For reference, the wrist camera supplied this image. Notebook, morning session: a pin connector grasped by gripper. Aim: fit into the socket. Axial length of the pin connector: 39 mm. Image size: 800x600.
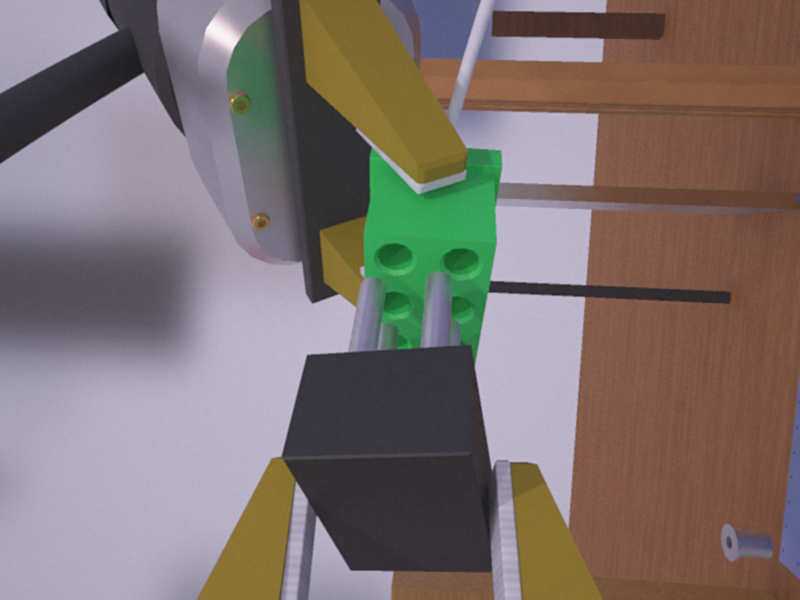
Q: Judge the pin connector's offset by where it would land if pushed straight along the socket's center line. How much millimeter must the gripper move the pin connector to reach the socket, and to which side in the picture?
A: 1.1 mm to the right
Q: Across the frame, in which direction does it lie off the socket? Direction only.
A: left
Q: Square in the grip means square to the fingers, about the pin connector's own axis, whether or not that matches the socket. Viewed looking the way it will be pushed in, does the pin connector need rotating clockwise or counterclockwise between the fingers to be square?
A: clockwise
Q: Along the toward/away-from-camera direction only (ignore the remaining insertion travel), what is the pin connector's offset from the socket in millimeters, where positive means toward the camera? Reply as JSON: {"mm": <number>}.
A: {"mm": -2.2}
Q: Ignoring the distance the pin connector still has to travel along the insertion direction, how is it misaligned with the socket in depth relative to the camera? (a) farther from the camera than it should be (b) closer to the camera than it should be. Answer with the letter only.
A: a
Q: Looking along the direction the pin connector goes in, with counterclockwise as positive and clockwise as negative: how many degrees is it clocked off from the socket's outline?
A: 12°
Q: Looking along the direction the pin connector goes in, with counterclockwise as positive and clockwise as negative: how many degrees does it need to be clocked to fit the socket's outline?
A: -12°
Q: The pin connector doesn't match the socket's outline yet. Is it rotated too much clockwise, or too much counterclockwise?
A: It's rotated too much counterclockwise.
